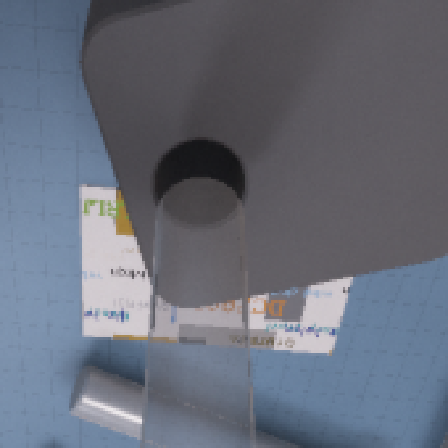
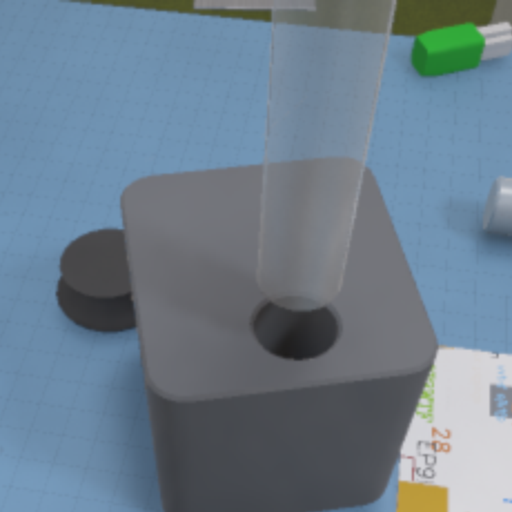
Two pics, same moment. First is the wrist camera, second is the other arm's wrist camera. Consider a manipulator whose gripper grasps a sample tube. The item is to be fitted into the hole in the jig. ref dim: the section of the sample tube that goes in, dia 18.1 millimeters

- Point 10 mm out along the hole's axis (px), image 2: [300, 292]
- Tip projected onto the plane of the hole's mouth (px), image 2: [293, 324]
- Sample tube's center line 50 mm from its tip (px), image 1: [198, 379]
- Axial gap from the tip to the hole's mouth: 12.8 mm
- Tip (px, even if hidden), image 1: [200, 216]
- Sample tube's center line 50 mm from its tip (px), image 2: [329, 42]
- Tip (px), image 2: [298, 282]
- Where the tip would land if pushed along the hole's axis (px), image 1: [200, 183]
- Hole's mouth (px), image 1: [200, 186]
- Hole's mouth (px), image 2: [296, 324]
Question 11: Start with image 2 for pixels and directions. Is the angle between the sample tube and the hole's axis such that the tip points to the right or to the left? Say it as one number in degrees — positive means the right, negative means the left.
0
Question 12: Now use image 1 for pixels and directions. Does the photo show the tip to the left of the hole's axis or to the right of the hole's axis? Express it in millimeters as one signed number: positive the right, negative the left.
0.0
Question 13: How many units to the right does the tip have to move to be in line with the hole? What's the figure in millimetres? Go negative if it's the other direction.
0.0
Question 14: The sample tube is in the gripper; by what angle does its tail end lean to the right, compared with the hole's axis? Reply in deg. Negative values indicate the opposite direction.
-1
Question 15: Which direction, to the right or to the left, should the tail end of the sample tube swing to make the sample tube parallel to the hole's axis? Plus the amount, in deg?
Right, 1 degree
